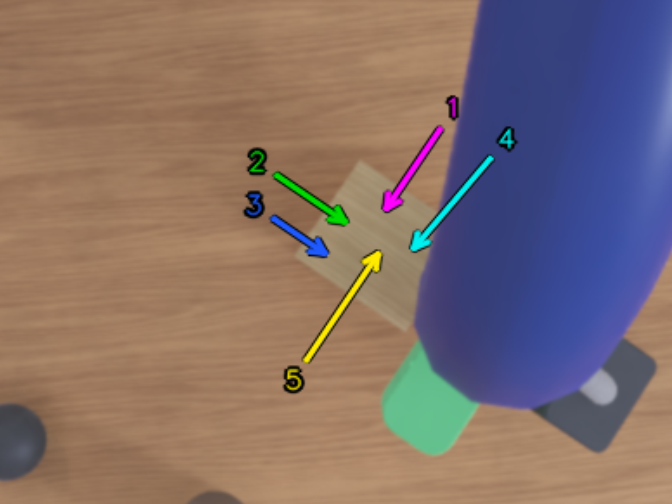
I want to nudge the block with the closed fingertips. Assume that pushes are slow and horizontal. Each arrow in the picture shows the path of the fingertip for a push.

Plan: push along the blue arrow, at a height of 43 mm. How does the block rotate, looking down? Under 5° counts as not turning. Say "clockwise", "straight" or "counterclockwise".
counterclockwise
